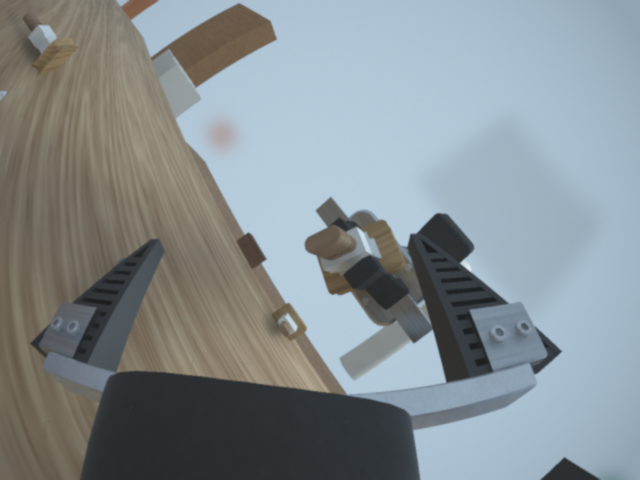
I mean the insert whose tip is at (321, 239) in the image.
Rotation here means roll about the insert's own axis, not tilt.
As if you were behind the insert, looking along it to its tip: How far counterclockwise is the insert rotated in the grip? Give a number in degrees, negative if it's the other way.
+16.2

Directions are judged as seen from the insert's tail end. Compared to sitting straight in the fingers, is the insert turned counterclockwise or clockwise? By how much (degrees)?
16.2° counterclockwise

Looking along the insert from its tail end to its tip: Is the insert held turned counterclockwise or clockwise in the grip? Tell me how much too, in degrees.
16.2° counterclockwise

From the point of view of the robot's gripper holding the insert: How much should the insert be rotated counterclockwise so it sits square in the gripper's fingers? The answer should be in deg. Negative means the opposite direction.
-16.2
